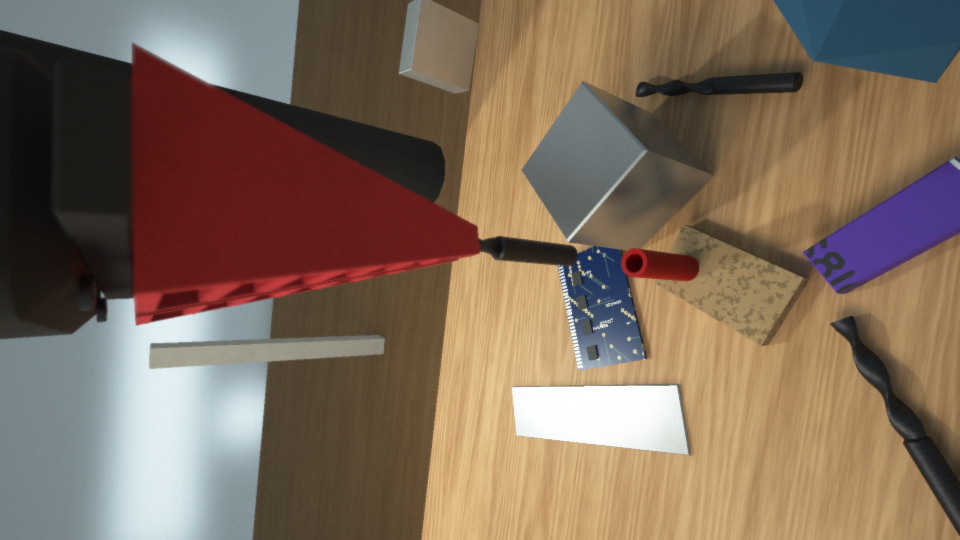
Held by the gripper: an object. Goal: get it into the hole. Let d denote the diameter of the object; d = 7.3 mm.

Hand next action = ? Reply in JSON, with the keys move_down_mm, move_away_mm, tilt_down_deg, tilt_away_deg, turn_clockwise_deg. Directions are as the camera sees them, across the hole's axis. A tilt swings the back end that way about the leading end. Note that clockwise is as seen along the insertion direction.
{"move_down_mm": 0.0, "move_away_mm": 0.0, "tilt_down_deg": 0, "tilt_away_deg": 0, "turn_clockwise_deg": 0}

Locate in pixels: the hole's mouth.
(633, 262)

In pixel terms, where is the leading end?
(570, 255)

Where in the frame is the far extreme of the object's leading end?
(564, 255)

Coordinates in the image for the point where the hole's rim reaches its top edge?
(635, 253)

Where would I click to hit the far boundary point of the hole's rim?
(625, 261)

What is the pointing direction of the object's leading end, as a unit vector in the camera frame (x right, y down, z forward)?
[0.80, 0.05, 0.60]

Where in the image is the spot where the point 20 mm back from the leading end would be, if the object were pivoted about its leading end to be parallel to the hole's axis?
(528, 251)

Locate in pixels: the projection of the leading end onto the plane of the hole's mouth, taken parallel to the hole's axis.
(633, 262)
